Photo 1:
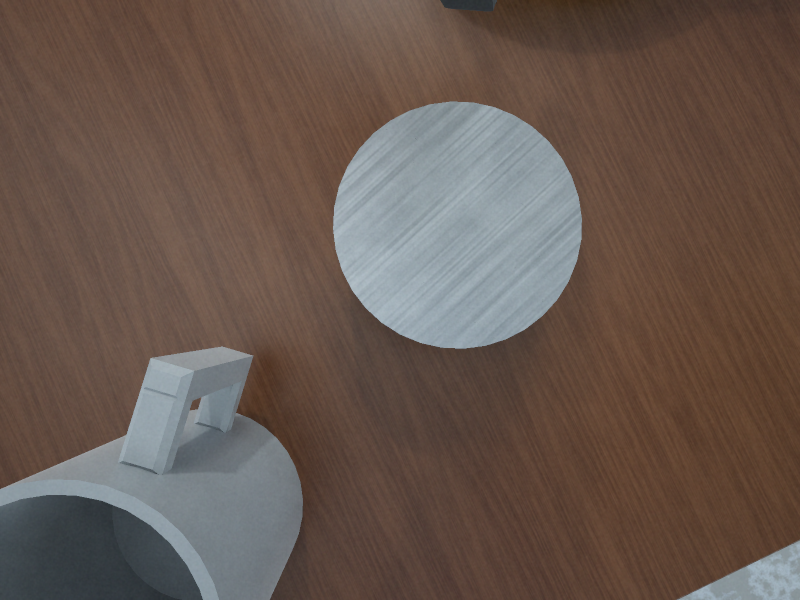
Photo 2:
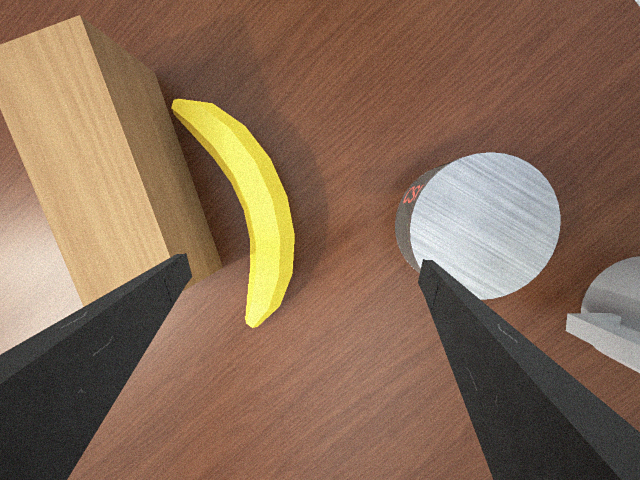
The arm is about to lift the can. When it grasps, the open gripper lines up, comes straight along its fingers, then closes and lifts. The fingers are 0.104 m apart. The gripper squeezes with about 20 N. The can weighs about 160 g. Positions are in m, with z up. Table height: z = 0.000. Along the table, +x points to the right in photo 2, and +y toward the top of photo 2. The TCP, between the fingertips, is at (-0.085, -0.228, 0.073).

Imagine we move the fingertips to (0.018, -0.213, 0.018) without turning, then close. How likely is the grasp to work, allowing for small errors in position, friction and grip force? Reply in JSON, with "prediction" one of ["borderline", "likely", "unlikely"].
{"prediction": "likely"}

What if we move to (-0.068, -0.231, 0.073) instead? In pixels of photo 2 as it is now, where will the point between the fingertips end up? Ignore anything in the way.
(339, 275)

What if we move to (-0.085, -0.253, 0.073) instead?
(304, 320)

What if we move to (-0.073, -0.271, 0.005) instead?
(327, 304)
